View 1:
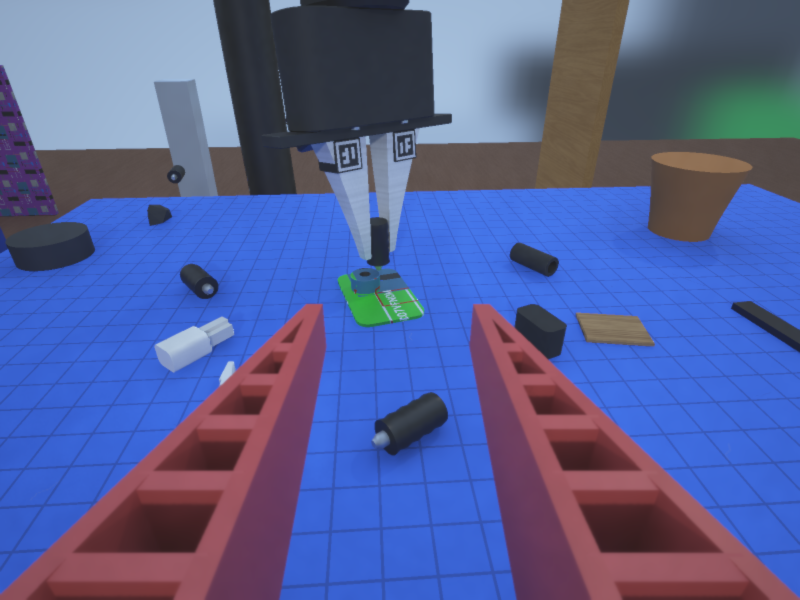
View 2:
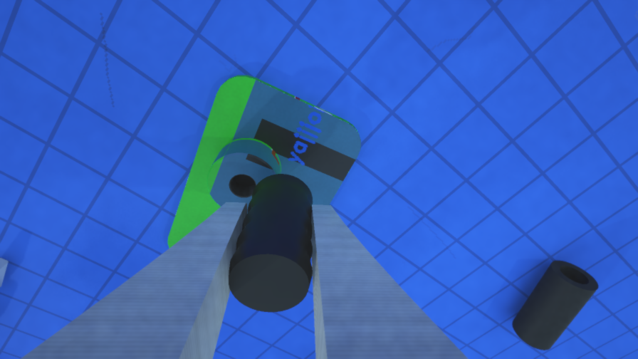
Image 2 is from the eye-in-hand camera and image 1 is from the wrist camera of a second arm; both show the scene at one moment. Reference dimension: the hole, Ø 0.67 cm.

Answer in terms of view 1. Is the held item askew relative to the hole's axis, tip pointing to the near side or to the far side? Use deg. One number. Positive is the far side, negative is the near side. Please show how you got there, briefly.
If it were straight, the held item would be seen about 64° from end-on
It's seen about 63° from end-on
Its rear end leans 64 - 63 = 1° to the near side, so its tip points to the far side
Answer: 1
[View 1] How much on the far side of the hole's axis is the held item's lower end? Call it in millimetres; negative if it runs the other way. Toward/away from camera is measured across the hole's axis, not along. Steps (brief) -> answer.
View 1: tip at (378, 269), hole at (365, 274)
View 2: tip at (284, 189), hole at (242, 186)
Let g be the gap along the axis, d the offset away from view 1's camera, and s the offset to the right in view 1
s ≈ 8.9 mm
In view 1 it looks 2.9 mm out along the axis: 0.89 g + 0.45 d - 0.01 s = 2.9
In view 2 it looks -2.5 mm out along the axis: 0.52 g - 0.81 d + 0.27 s = -2.5
Solving: g = 0.2 mm, d = 6.2 mm
Answer: 6.2
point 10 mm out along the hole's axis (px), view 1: (364, 259)
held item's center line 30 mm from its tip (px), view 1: (376, 226)
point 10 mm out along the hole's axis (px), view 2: (235, 207)
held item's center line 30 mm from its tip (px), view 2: (271, 271)
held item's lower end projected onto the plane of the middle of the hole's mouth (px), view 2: (284, 188)
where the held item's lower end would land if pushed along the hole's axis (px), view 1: (378, 269)
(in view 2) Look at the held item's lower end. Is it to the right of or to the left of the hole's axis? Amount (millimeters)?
right, 10.7 mm
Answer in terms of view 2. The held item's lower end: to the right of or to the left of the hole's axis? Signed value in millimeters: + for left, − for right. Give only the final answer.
-10.7
